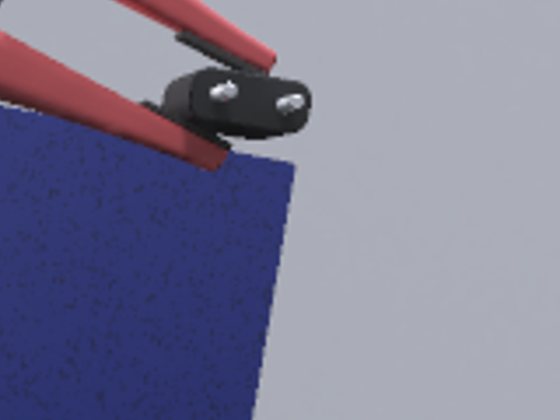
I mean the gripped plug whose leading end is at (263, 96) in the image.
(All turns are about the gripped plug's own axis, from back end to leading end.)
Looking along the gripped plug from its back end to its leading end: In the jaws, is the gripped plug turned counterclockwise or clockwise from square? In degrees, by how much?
Clockwise, 17°
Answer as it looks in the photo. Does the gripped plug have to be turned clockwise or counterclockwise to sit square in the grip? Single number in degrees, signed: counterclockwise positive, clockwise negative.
-17
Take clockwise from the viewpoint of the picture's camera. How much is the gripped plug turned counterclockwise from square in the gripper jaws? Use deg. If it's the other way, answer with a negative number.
17
